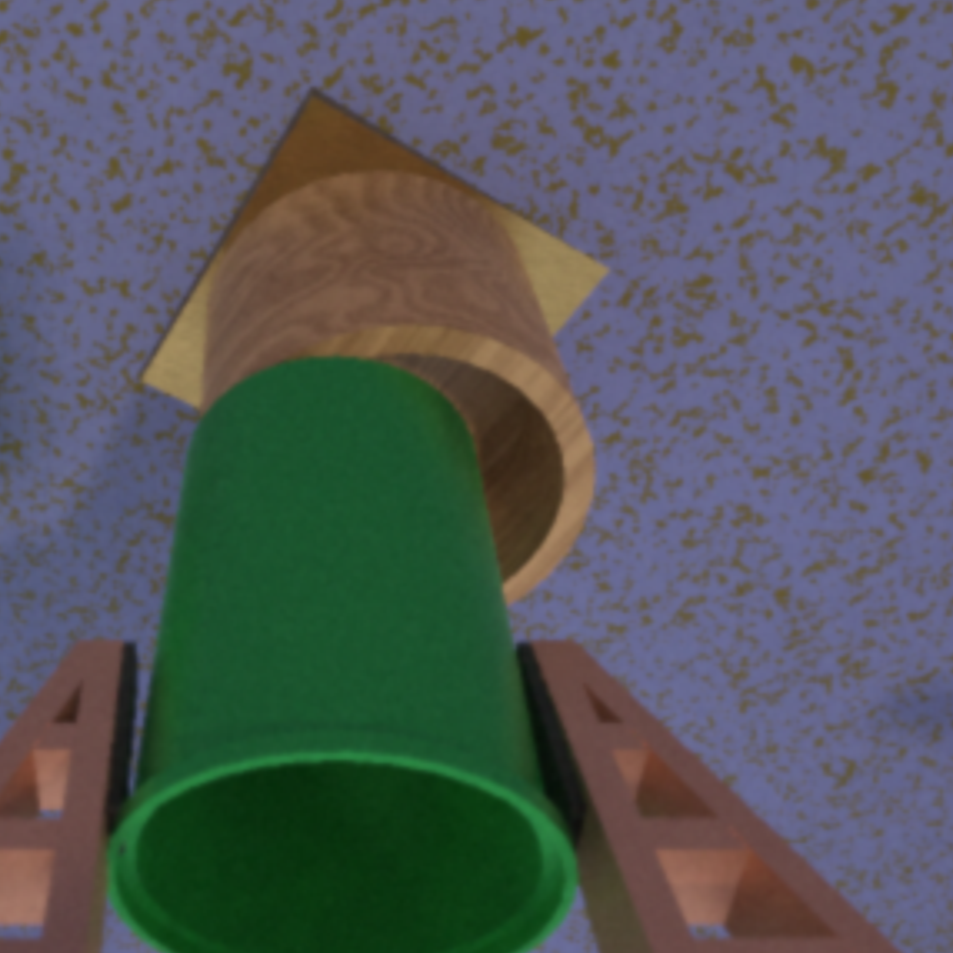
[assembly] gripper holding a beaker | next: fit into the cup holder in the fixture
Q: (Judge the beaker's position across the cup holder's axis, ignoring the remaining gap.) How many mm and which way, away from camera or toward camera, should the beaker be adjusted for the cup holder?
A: 6.1 mm away from the camera.
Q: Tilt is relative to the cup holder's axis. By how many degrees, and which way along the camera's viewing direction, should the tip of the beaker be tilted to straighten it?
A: 4° away from the camera
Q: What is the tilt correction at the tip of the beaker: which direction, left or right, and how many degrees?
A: Left, 3°
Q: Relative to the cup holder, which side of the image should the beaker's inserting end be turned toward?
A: Left
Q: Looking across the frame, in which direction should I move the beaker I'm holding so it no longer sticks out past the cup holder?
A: To the right.
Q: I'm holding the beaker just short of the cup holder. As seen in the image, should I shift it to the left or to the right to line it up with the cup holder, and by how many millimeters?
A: To the right, 7.1 mm
